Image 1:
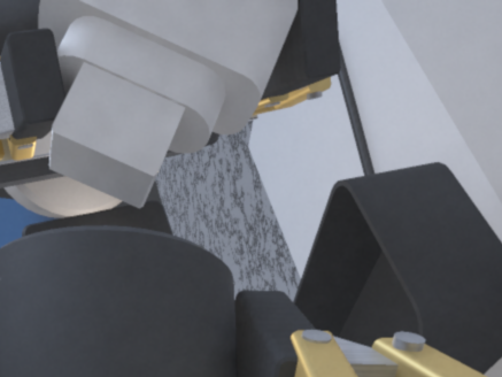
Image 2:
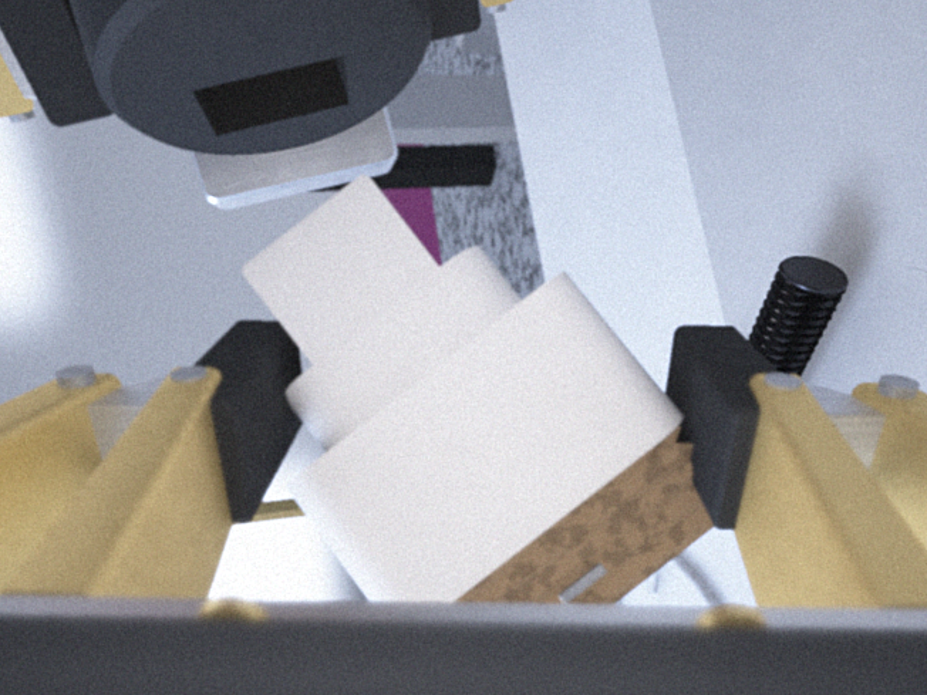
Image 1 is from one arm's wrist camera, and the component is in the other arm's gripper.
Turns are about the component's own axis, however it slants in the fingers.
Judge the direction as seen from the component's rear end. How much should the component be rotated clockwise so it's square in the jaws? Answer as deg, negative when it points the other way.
-1
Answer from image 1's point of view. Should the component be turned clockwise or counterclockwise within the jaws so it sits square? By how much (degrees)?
1° clockwise
